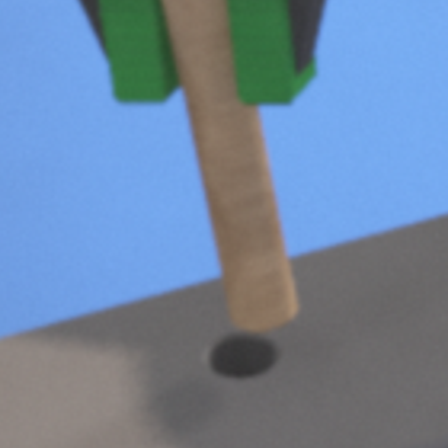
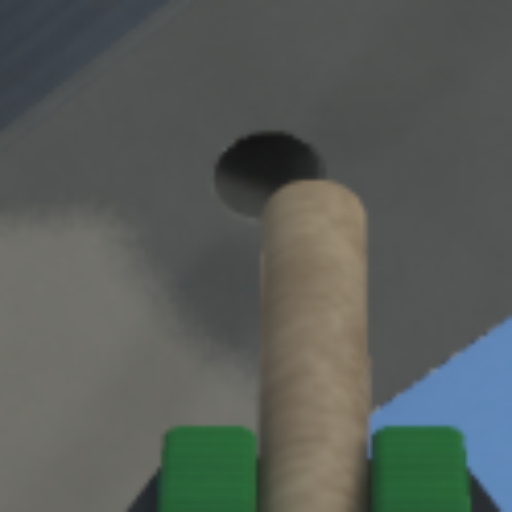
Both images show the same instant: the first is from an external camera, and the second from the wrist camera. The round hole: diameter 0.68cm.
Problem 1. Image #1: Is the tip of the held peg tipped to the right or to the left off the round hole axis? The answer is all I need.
right
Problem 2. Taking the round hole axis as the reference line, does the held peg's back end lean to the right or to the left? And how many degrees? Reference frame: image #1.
left, 7°
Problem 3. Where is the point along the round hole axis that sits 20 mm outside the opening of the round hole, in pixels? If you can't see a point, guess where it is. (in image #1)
(230, 182)
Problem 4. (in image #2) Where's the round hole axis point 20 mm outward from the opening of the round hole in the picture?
(305, 376)
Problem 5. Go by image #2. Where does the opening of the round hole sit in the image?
(267, 178)
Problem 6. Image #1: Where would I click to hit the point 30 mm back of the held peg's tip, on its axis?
(208, 41)
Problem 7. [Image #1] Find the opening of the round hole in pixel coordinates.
(242, 354)
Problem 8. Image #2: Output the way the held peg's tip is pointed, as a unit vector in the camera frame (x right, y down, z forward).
[0.00, -0.66, 0.75]
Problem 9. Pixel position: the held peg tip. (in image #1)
(264, 316)
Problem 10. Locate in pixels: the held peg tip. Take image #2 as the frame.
(313, 215)
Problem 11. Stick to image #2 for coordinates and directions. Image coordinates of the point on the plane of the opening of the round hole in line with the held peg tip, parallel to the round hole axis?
(304, 171)
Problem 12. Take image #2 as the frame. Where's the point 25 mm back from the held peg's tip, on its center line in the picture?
(313, 476)
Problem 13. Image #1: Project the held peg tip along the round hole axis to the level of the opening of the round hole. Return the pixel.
(267, 355)
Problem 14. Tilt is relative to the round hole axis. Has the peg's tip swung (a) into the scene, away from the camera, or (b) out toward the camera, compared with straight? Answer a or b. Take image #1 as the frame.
b
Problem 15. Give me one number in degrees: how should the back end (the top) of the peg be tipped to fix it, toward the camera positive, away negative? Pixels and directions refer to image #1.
+2°
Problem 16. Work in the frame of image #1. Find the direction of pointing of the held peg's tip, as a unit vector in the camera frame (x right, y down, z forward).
[0.09, 0.81, 0.58]
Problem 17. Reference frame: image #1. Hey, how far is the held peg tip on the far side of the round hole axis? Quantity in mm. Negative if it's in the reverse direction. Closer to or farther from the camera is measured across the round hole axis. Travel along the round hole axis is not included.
-0.4
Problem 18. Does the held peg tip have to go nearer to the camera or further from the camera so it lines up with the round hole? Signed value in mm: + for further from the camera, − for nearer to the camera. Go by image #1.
0.4
